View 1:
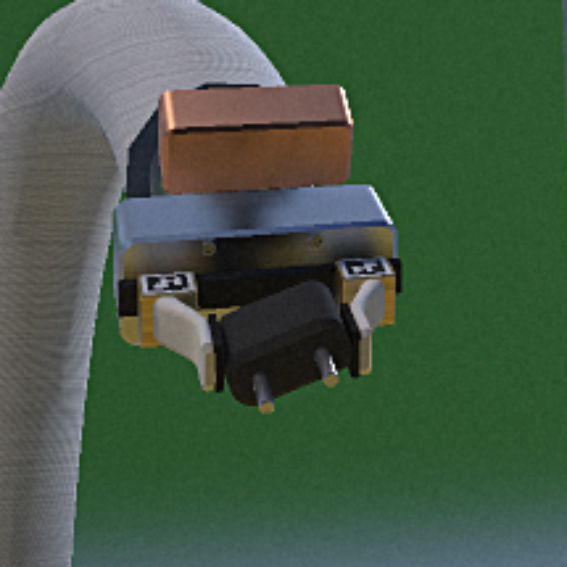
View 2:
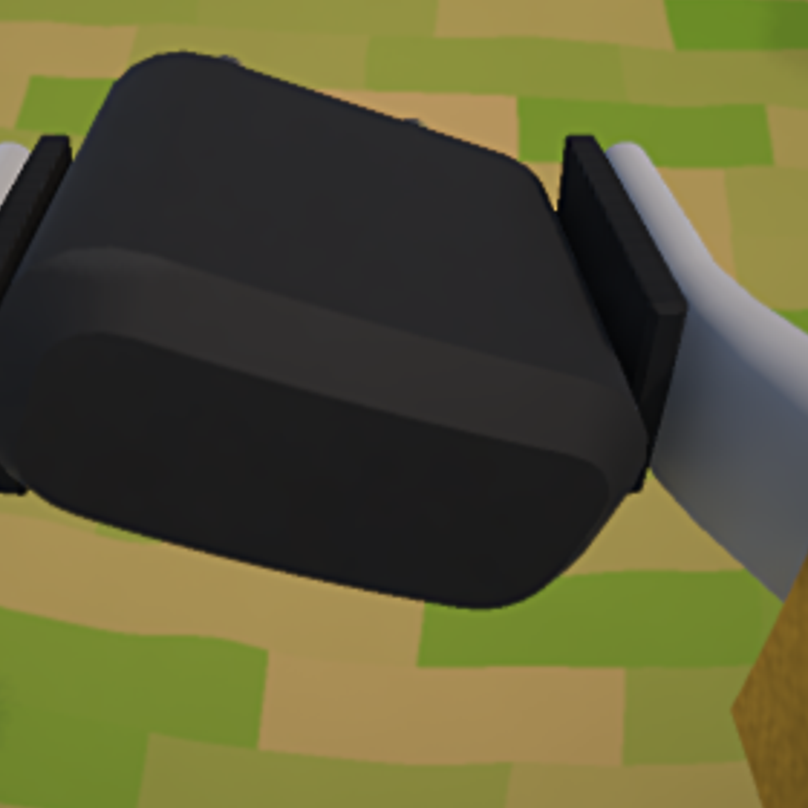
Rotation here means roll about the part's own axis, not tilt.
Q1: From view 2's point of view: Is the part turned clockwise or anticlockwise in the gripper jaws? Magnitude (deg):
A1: 20° clockwise

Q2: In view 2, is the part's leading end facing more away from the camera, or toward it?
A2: away

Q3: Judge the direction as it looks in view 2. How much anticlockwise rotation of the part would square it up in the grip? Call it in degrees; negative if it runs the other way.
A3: 20
